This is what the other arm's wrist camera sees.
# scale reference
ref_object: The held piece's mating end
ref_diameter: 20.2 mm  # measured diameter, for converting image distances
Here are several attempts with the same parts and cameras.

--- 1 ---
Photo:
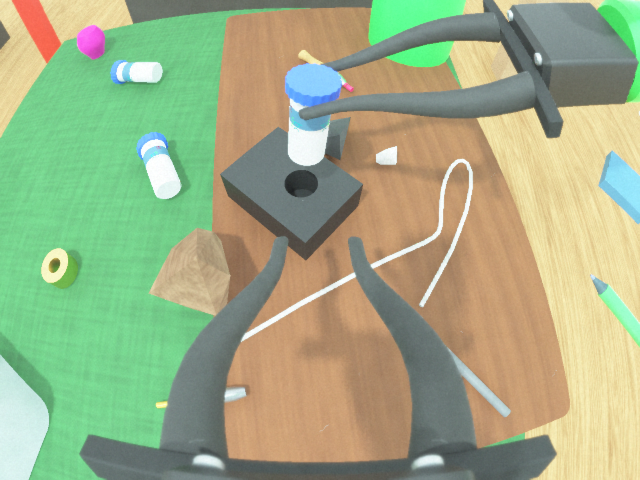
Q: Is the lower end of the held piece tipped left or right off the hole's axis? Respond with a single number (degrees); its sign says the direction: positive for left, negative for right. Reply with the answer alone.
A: 4

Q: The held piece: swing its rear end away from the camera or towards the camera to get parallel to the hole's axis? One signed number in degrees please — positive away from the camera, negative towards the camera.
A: -2

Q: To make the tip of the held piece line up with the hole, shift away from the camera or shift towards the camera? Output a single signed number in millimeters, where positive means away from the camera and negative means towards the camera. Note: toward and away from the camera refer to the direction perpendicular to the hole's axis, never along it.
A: 0.3

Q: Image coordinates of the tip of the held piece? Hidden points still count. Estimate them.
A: [306, 152]

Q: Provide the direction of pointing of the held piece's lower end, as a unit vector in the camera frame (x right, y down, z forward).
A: [-0.09, 0.43, 0.90]

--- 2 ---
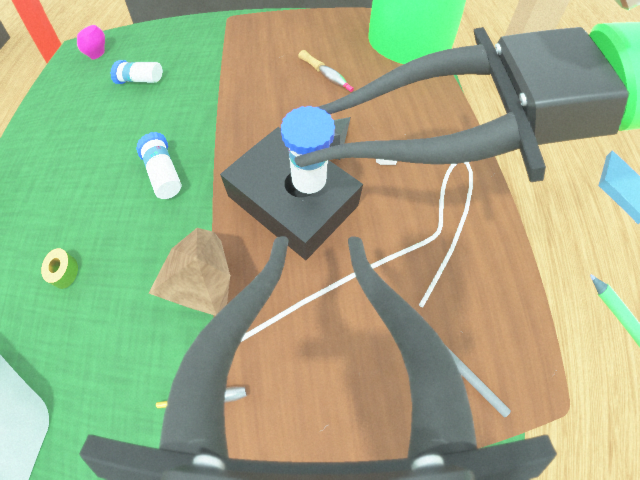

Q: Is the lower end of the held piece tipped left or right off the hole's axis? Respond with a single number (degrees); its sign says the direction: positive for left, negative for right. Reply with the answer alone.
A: -1

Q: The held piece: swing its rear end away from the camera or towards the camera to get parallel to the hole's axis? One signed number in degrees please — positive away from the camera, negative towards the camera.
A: 6

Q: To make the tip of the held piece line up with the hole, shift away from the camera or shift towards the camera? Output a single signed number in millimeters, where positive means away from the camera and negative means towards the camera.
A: 4.9

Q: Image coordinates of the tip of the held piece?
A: [309, 179]

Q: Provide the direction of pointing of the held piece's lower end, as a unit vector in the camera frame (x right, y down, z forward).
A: [-0.01, 0.30, 0.95]

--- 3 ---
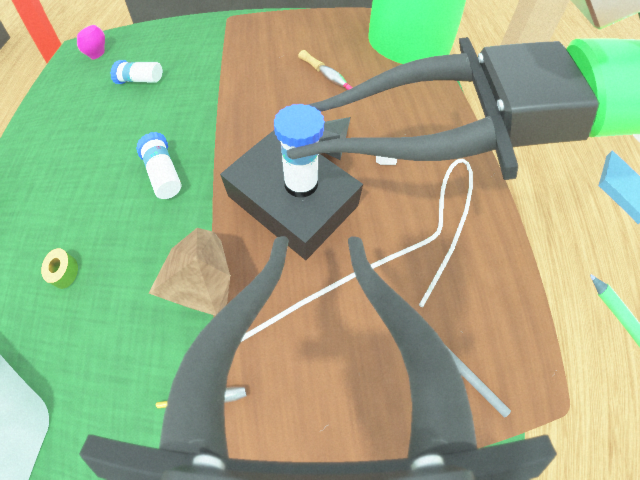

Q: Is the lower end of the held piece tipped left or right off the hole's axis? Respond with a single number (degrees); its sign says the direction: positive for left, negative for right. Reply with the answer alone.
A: 0

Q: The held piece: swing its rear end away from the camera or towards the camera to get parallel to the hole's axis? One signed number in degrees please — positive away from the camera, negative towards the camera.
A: 0

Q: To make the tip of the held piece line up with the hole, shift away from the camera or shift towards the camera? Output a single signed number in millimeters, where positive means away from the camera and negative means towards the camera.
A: 0.0

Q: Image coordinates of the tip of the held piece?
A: [301, 179]

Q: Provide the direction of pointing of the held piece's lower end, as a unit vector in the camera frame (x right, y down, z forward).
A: [-0.02, 0.40, 0.91]

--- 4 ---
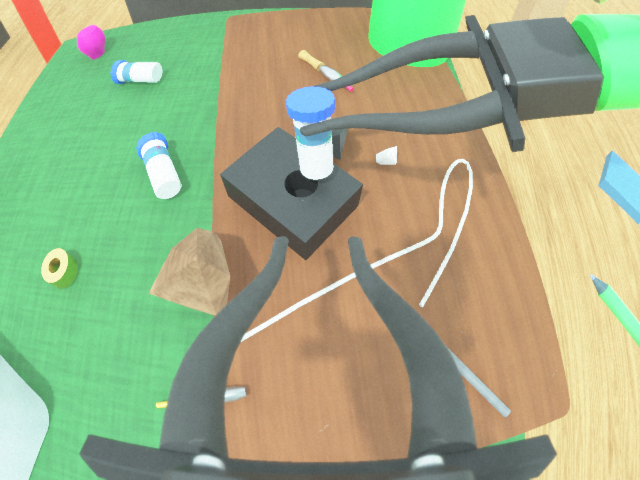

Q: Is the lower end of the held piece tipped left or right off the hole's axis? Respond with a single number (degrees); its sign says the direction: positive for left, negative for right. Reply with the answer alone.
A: -5

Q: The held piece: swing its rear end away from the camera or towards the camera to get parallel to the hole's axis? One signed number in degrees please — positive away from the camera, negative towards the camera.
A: -8

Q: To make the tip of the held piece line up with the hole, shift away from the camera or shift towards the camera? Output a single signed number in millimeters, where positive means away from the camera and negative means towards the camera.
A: -4.9

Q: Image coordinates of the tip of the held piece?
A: [316, 168]

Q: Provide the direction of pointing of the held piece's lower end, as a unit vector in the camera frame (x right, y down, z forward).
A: [0.06, 0.53, 0.85]

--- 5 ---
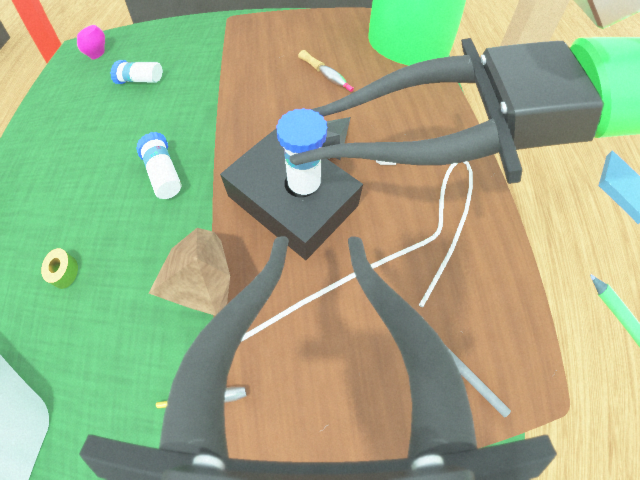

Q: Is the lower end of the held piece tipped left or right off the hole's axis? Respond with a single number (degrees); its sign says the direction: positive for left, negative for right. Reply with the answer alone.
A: -1

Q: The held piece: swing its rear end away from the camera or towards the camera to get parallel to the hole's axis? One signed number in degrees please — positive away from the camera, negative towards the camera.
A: 2

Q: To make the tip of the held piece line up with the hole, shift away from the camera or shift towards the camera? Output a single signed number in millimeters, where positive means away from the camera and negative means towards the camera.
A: 0.6

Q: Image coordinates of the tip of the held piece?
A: [304, 181]

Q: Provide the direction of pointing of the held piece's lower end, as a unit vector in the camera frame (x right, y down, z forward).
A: [-0.01, 0.36, 0.93]

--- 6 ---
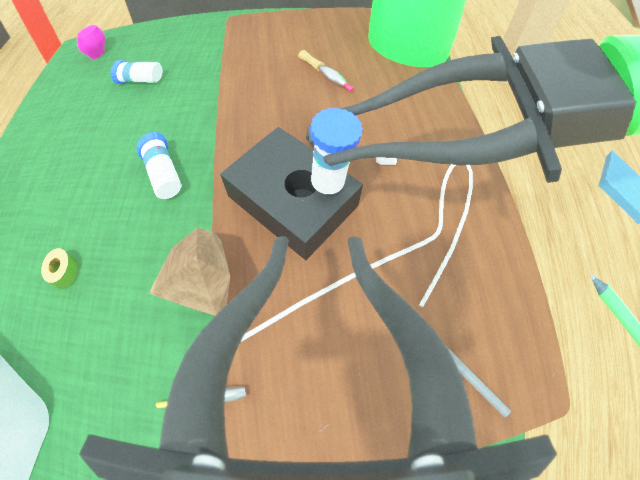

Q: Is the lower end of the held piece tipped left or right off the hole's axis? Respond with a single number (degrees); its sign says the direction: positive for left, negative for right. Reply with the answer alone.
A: 2

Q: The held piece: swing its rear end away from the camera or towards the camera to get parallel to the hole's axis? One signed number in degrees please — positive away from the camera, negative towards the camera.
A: 4

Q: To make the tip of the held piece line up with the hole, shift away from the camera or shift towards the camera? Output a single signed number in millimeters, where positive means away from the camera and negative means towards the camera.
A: 2.0

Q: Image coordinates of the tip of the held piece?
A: [327, 180]

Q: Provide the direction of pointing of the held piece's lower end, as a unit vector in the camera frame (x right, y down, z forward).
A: [-0.06, 0.34, 0.94]

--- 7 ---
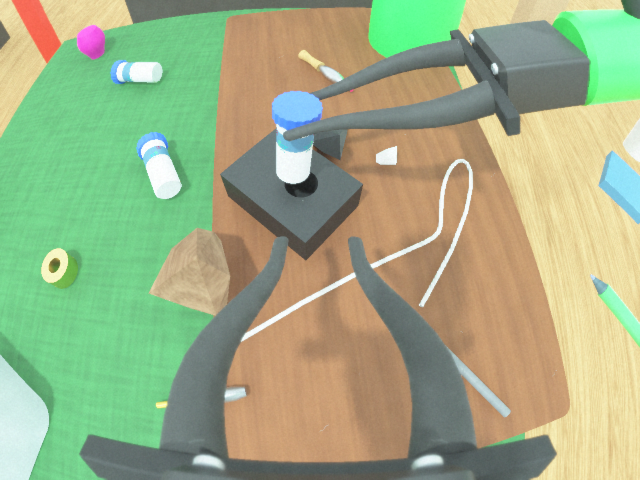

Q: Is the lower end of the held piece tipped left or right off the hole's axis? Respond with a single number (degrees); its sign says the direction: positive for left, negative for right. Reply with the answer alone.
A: 5

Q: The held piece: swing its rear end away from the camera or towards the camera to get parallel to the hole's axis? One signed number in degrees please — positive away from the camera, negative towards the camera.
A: -4

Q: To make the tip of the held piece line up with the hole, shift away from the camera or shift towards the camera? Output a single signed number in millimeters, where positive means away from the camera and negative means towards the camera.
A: -2.2

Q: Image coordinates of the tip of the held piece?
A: [292, 171]

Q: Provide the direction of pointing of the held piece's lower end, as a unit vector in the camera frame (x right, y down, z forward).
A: [-0.10, 0.47, 0.88]

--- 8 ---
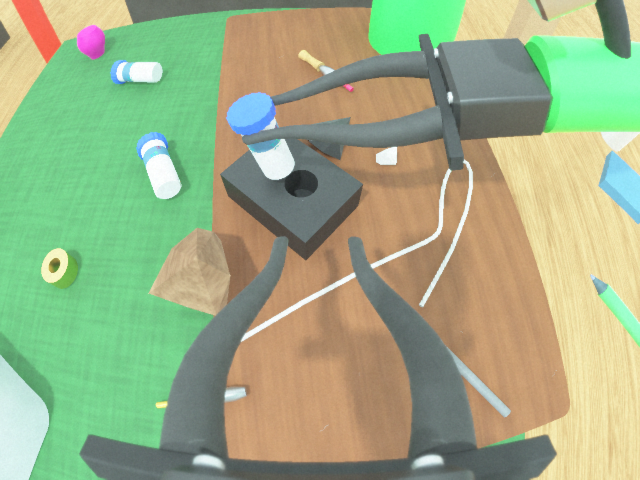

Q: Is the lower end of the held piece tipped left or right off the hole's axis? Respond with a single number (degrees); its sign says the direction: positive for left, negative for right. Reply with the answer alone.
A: -14

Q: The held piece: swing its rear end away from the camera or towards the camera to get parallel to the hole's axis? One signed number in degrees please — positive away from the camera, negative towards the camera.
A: -2

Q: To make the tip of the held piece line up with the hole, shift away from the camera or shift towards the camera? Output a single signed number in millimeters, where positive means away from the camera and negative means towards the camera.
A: -8.2

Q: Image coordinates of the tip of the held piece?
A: [279, 167]

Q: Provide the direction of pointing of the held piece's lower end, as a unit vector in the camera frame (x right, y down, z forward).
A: [0.22, 0.40, 0.89]
